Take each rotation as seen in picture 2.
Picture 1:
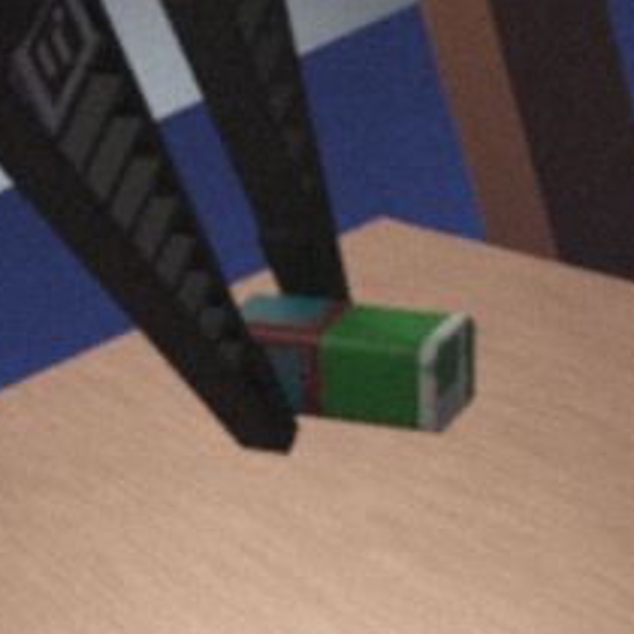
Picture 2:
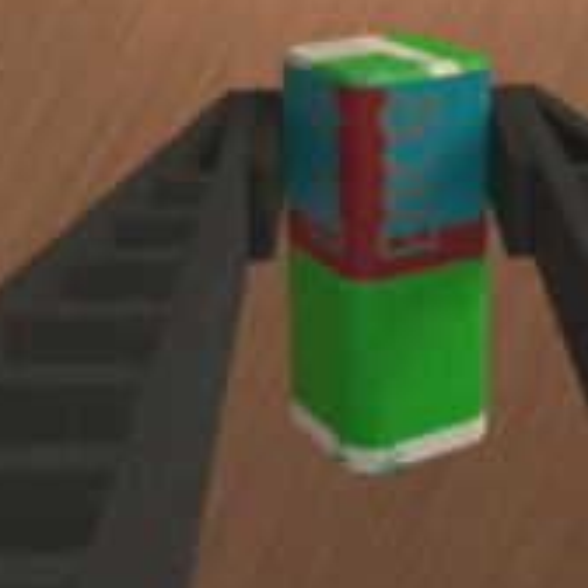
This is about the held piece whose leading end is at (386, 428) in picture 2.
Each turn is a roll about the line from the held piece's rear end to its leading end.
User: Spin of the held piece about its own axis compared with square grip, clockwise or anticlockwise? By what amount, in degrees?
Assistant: 30 deg anticlockwise
